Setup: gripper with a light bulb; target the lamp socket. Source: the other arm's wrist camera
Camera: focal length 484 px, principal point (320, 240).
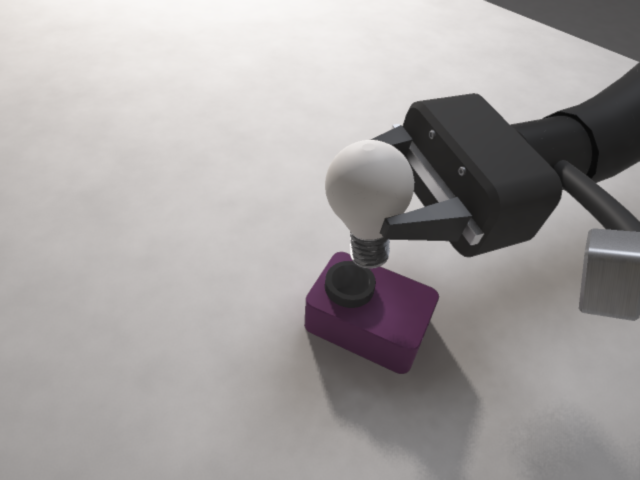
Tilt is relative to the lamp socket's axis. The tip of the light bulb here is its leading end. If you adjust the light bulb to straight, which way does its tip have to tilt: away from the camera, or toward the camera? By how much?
Away from the camera, 4 degrees

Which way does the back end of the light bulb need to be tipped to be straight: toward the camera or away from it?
The back end needs to be tipped toward the camera.

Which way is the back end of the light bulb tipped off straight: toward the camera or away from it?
The back end is tipped away from the camera.

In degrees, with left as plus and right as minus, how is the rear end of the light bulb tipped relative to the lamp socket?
+8°

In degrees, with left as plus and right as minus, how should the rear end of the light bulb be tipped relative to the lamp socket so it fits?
-8°

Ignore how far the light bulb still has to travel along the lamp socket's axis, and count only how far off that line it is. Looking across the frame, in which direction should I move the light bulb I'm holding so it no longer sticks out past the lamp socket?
To the left.

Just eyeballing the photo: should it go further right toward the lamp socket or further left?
It should go further left.

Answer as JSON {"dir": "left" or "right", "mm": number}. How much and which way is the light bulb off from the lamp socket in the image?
{"dir": "right", "mm": 9.9}

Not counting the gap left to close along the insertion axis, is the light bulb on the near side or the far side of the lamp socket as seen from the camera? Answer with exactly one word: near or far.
far
